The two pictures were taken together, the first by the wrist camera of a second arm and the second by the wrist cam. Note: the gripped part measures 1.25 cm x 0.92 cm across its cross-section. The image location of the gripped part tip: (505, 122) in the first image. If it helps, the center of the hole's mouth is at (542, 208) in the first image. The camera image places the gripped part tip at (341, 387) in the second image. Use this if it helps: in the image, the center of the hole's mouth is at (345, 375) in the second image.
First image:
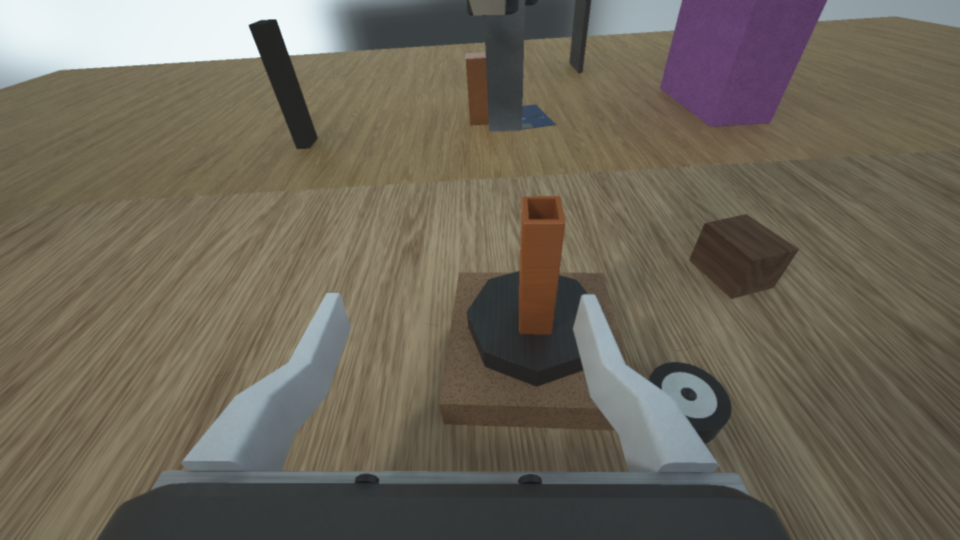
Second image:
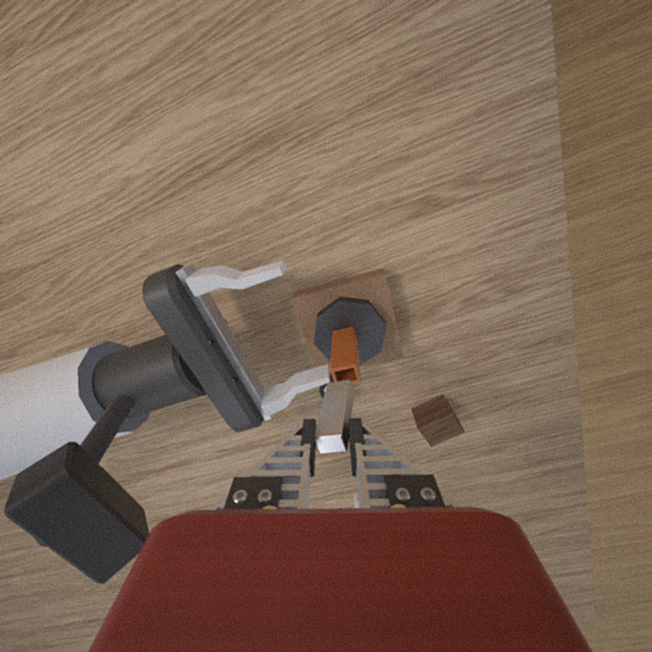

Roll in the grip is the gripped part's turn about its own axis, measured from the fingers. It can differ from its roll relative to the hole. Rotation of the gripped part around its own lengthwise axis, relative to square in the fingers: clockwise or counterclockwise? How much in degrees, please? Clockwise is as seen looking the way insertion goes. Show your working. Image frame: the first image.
Across its tip, its midline runs from (491, 122) to (519, 121)
Square in the fingers, that would run from (492, 120) to (518, 123)
So it's rolled about 16° counterclockwise
Answer: counterclockwise, 16 degrees
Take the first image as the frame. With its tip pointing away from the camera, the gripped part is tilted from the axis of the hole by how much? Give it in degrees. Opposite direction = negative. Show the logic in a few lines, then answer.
Tip at (505, 122)
20 mm back along its center line: (504, 46)
If it were straight, that would be at (505, 43)
The difference has a component of 2.0 px toward the camera
At about 0.88 px/mm, that's 2.0 / 0.88 = 2.3 mm
Its rear end leans asin(2.3 / 20) = 7° that way, so its tip points away from the camera
Answer: 7
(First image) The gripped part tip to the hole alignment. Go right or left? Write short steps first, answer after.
Tip at (505, 122), hole at (542, 208)
Gap along the axis ≈ 29.6 mm
Pushed straight in, it lands at (505, 208)
Its miss has a component of 36.8 px left
Scale that way ≈ 2.92 px/mm
Offset = 36.8 / 2.92 = 12.6 mm
Answer: right
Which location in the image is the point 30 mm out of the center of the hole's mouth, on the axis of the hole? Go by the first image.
(549, 119)
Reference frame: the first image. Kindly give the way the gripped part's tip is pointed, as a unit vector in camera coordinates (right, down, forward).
[0.06, 0.66, 0.74]
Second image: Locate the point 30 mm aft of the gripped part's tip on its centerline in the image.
(333, 428)
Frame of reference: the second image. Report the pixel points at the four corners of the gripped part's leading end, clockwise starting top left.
(329, 383), (349, 380), (352, 392), (333, 394)
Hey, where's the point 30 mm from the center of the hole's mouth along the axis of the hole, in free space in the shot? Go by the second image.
(346, 406)
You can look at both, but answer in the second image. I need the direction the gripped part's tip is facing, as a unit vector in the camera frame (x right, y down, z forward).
[0.16, -0.44, 0.89]
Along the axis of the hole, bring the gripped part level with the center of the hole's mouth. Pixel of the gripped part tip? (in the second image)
(341, 359)
